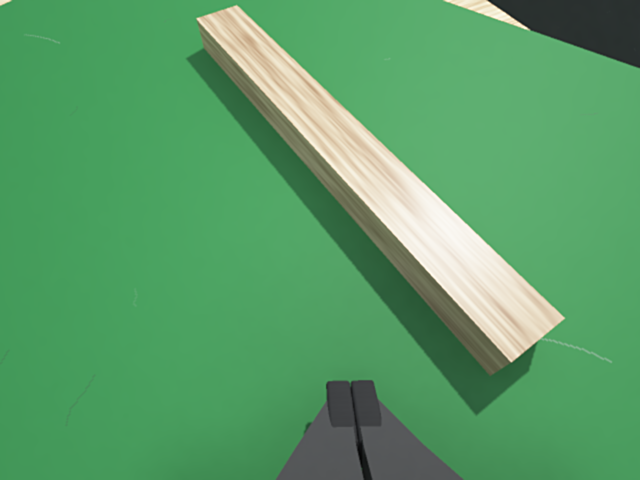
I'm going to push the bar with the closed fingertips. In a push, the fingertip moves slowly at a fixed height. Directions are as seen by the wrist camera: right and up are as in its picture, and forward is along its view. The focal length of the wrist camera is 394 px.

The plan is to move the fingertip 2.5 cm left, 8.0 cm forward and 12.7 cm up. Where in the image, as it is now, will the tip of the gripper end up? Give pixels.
(285, 69)

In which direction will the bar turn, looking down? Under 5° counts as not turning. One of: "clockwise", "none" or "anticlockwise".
clockwise

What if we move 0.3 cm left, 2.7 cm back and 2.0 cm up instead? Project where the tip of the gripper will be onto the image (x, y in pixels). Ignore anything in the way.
(346, 345)

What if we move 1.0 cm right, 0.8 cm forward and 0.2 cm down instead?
(379, 386)
